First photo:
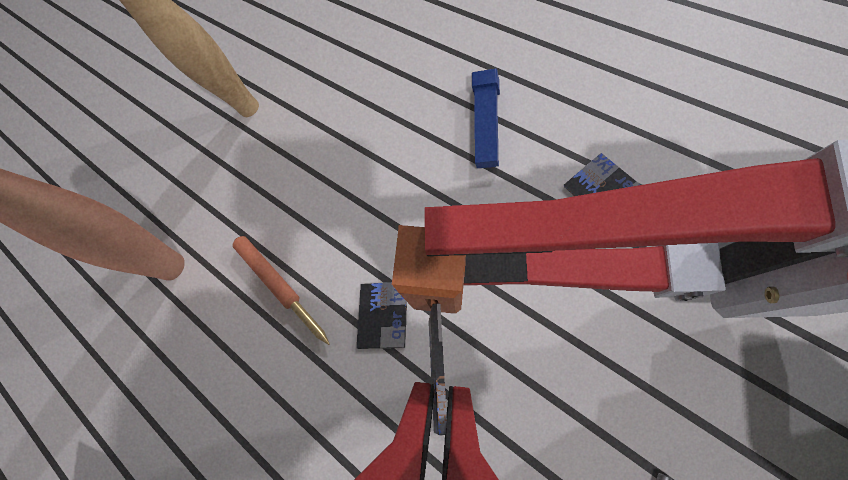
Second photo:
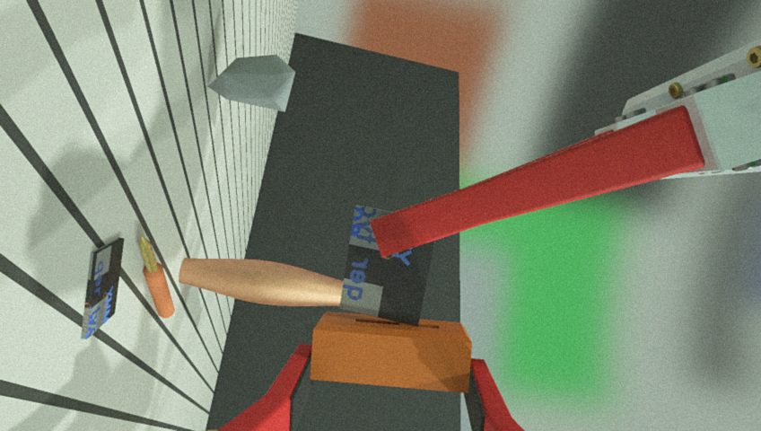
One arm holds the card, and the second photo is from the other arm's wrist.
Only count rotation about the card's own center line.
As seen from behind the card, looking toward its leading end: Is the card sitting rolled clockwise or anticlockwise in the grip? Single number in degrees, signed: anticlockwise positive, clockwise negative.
-3

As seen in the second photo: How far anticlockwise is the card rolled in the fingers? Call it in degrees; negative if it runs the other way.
-3

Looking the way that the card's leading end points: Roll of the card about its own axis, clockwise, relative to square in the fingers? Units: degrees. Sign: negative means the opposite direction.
+3

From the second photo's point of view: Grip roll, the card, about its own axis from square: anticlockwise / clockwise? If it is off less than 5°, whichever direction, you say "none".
none
